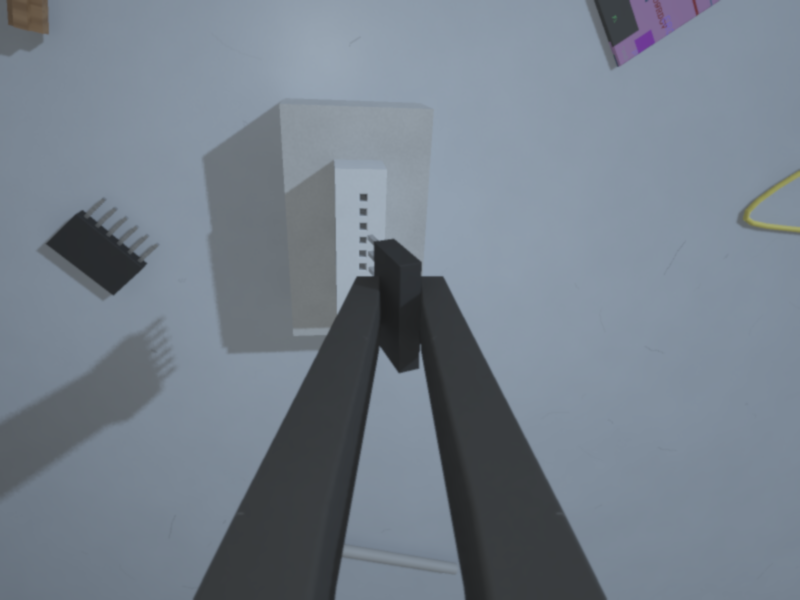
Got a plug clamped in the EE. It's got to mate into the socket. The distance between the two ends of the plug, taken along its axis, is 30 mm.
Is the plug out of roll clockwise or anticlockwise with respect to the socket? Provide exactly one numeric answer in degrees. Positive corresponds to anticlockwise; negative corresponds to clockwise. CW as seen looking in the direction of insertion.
2

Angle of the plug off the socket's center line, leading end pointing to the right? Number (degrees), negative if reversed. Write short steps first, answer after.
Leading end at [371, 276]
30 mm back along its center line: [409, 320]
If it were straight, that would be at [381, 323]
The difference has a component of 28.6 px to the right
At about 3.92 px/mm, that's 28.6 / 3.92 = 7.3 mm
Its rear end leans asin(7.3 / 30) = 14° that way, so its leading end points to the left
=> -14

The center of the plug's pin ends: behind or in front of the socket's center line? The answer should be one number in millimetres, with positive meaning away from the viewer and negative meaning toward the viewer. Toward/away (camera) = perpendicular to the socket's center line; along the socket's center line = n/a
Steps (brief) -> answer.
Leading end at [371, 276], socket at [362, 233]
Gap along the axis ≈ 27.0 mm
Pushed straight in, it lands at [364, 246]
Its miss has a component of 13.1 px away from the viewer
Scale that way ≈ 2.69 px/mm
Offset = 13.1 / 2.69 = 4.9 mm
=> 4.9

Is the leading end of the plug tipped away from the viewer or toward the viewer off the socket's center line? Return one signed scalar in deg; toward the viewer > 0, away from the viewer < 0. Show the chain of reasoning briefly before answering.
Leading end at [371, 276]
30 mm back along its center line: [409, 320]
If it were straight, that would be at [381, 323]
The difference has a component of 5.3 px away from the viewer
At about 3.42 px/mm, that's 5.3 / 3.42 = 1.5 mm
Its rear end leans asin(1.5 / 30) = 3° that way, so its leading end points toward the viewer
=> 3
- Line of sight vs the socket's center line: 19 degrees
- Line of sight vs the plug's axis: 30 degrees
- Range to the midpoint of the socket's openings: 17.5 cm
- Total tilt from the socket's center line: 14 degrees
